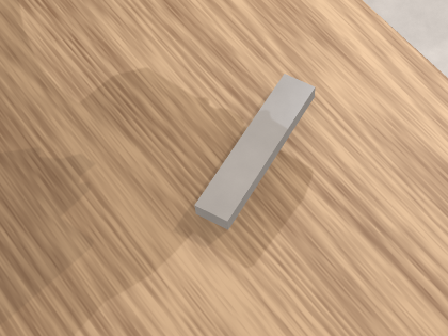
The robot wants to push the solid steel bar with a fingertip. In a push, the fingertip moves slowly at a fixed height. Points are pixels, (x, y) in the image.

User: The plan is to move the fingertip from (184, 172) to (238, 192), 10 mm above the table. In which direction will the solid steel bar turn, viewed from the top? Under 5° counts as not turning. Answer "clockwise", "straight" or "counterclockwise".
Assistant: counterclockwise
